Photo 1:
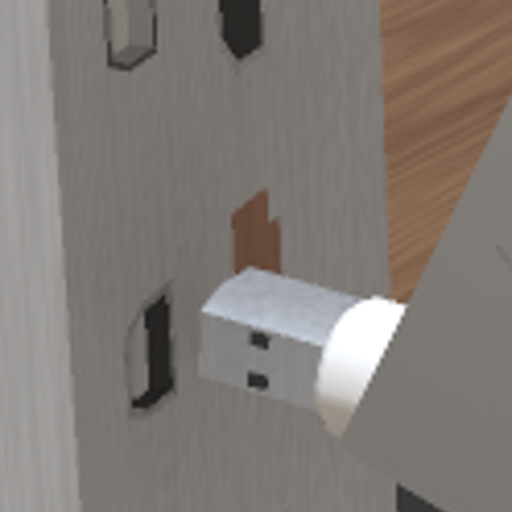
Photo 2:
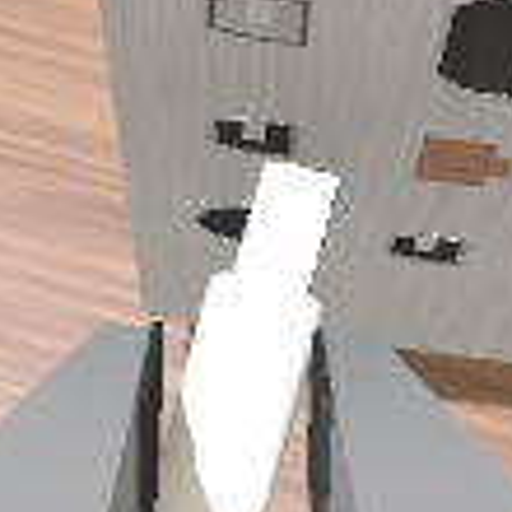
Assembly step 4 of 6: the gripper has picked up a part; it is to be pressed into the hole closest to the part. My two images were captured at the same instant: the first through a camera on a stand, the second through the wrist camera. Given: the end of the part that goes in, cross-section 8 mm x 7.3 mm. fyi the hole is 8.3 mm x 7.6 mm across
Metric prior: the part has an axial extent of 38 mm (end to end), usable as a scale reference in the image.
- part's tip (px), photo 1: [221, 327]
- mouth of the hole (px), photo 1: [150, 356]
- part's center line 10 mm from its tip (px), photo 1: [329, 358]
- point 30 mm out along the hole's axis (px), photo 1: [506, 400]
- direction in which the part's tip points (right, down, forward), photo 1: [-0.90, -0.25, 0.35]
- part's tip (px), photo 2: [301, 175]
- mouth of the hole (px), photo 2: [253, 136]
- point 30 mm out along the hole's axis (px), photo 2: [213, 428]
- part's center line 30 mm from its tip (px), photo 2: [219, 467]
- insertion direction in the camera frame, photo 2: [0.13, -0.97, 0.22]
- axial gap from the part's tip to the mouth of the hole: 3.8 mm
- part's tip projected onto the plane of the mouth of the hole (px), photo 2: [306, 139]
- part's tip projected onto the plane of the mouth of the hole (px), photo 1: [177, 322]

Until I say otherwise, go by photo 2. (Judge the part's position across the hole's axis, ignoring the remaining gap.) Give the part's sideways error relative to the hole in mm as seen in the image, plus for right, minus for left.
+5.3 mm

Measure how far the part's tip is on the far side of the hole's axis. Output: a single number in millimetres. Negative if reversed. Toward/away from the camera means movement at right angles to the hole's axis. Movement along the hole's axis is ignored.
-1.0

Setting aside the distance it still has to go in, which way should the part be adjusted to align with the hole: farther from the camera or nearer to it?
Farther

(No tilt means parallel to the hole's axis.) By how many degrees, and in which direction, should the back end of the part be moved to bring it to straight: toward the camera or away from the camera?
6°, toward the camera

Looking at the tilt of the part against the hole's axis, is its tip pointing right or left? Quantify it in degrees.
right, 8°

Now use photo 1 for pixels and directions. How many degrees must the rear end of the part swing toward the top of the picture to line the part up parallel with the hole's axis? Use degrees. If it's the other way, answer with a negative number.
+8

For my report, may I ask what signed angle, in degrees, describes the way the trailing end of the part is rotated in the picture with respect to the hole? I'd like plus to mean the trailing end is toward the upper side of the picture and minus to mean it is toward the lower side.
-8°
